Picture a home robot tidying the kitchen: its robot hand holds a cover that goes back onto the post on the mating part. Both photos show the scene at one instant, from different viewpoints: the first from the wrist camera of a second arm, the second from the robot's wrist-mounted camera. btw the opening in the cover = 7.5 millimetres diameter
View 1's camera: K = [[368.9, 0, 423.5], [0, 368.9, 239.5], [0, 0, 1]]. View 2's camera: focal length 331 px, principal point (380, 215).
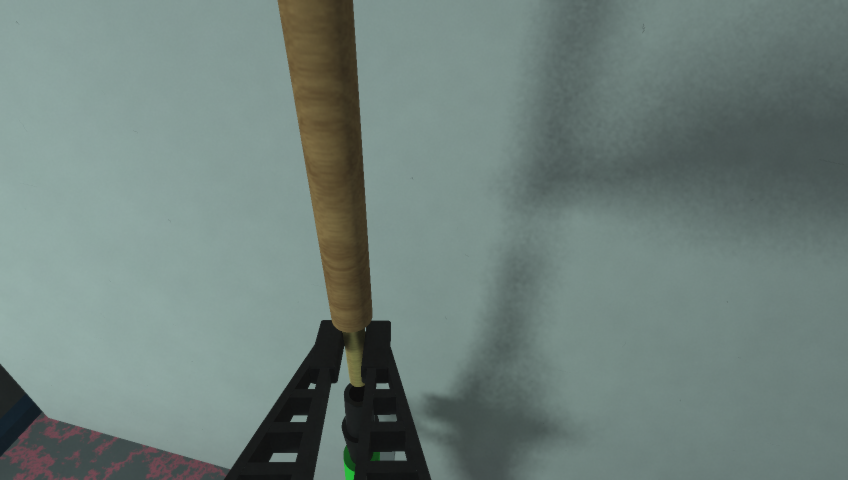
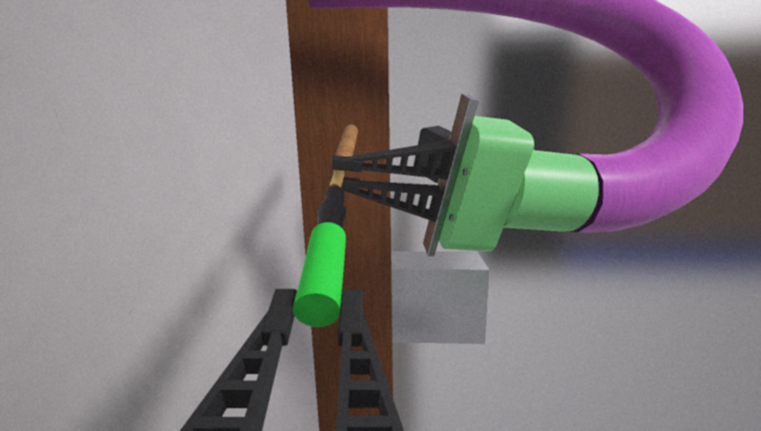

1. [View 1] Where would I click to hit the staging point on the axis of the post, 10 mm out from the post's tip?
(361, 392)
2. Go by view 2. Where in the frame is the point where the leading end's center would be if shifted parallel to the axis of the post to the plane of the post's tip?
(336, 188)
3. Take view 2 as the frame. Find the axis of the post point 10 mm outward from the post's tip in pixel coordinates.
(332, 196)
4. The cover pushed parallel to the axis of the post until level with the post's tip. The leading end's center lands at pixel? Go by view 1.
(358, 381)
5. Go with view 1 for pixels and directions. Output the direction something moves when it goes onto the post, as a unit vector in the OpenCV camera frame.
[0.04, -0.78, -0.62]
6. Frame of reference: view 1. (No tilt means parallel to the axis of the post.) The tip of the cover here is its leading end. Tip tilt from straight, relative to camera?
3° away from the camera.
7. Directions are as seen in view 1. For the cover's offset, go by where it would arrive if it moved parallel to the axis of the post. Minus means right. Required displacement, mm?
-0.6 mm
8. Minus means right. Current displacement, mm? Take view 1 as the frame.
0.6 mm
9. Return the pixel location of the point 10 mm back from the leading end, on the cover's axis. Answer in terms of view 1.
(359, 407)
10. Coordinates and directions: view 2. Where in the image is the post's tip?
(334, 188)
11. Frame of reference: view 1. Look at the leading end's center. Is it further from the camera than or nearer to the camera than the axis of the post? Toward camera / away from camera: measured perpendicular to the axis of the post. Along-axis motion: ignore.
nearer
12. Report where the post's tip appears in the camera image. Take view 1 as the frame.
(359, 378)
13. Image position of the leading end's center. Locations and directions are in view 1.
(359, 392)
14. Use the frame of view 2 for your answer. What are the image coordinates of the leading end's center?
(335, 194)
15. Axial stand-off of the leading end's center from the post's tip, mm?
7.4 mm
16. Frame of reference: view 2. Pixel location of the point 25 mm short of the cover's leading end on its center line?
(331, 215)
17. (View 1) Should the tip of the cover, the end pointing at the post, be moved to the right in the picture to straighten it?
No
